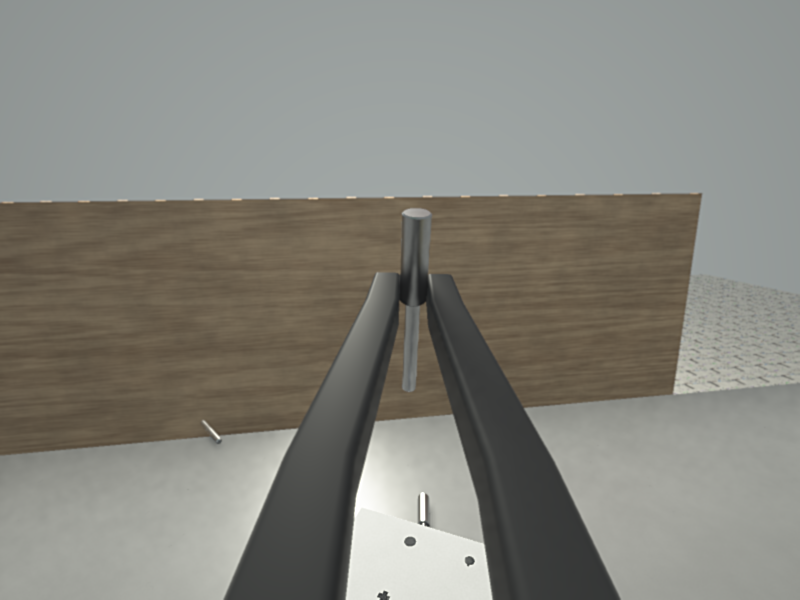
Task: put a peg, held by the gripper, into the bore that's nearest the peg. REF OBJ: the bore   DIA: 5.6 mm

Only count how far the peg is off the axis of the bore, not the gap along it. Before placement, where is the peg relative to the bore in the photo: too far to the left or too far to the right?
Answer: It's too far to the right.

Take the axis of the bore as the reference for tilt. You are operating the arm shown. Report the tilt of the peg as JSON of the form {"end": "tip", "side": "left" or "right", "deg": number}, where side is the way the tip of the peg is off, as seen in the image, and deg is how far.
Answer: {"end": "tip", "side": "left", "deg": 4}

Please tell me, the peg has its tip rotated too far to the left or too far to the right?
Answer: Too far to the left.

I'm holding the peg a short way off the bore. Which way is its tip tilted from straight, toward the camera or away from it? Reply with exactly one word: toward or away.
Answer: away

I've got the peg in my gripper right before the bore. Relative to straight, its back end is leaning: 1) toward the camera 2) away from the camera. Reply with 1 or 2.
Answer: 1

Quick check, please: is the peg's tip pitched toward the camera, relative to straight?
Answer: No
